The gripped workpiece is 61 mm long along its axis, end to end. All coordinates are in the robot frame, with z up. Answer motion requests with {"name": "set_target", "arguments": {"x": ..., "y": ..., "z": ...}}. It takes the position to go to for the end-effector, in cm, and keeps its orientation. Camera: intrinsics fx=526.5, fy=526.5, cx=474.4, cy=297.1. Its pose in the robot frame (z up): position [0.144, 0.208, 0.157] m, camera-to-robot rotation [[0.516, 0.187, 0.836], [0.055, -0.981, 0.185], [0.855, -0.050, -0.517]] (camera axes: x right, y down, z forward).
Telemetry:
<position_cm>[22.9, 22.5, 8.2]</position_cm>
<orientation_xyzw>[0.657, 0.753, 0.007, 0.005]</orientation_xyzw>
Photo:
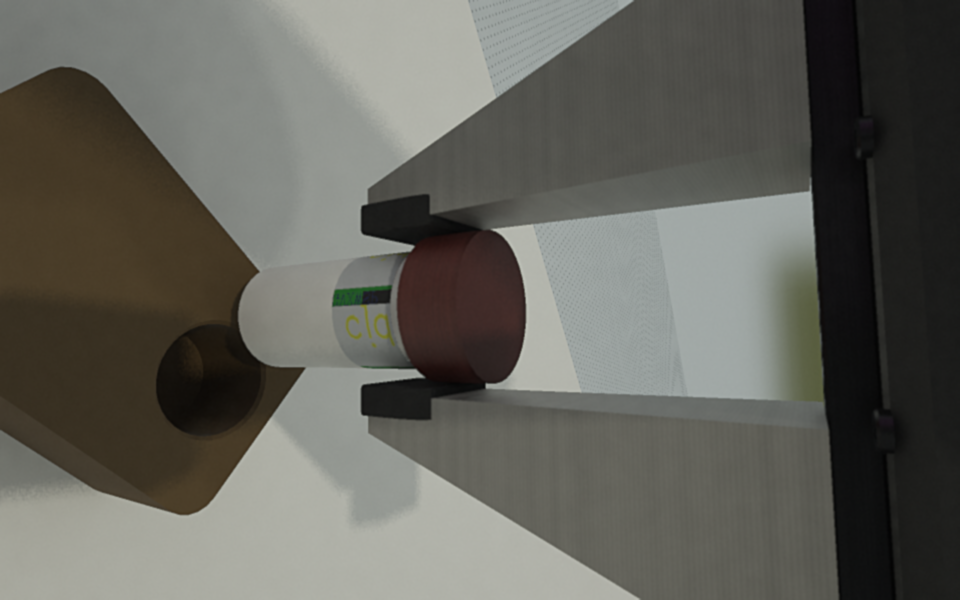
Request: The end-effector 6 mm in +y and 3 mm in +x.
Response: {"name": "set_target", "arguments": {"x": 23.2, "y": 23.1, "z": 8.2}}

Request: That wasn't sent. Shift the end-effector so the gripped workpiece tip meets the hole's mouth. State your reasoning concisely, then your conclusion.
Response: Now at [22.9, 22.5, 8.2]
Move by [-0.9, -1.6, -0.9]
x: 22.9 - 0.9 = 22.0
y: 22.5 - 1.6 = 20.9
z: 8.2 - 0.9 = 7.3
So: {"name": "set_target", "arguments": {"x": 22.0, "y": 20.9, "z": 7.3}}
